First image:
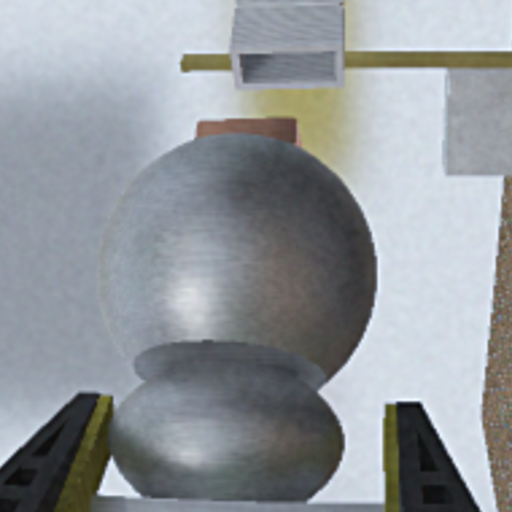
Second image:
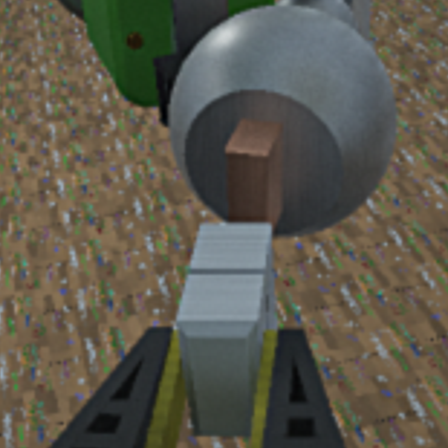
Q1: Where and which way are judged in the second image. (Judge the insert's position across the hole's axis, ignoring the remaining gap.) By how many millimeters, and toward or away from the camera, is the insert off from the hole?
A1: 5.5 mm toward the camera.

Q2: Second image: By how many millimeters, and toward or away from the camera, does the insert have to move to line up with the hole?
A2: 5.5 mm away from the camera.

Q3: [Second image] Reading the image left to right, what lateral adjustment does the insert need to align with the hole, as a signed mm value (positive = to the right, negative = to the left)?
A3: +1.2 mm

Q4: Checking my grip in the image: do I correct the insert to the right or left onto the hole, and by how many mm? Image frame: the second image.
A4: Right, 1.2 mm

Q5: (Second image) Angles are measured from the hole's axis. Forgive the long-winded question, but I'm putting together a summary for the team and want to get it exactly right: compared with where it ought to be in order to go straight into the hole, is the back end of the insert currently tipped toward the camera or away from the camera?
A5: Toward

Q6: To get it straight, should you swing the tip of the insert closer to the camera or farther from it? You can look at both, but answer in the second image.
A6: closer

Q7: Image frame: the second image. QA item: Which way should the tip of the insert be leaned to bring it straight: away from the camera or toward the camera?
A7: The tip should be leaned 4° toward the camera.

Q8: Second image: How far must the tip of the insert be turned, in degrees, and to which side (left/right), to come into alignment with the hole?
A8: 8 degrees, right

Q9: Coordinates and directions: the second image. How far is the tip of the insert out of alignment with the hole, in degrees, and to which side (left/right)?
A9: 8 degrees, left
